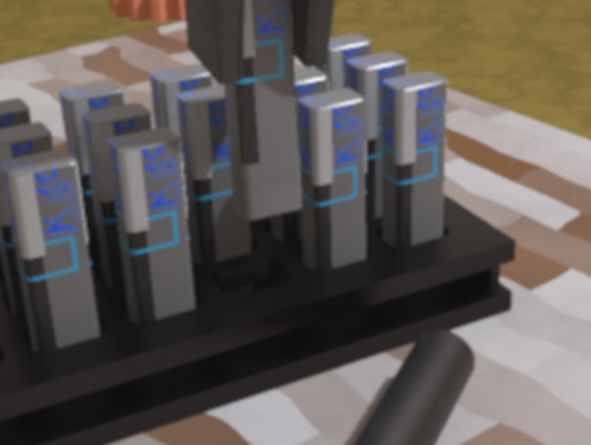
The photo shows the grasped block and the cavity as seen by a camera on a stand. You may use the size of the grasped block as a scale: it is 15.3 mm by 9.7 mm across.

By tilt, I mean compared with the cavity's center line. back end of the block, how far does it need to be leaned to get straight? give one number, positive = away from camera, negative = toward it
-6°

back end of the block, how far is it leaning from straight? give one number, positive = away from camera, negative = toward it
+6°

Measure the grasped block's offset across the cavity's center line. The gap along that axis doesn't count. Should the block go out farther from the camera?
Yes

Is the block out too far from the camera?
No

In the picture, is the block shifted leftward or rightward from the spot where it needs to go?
It's shifted rightward.

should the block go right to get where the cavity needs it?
no

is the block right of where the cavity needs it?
yes
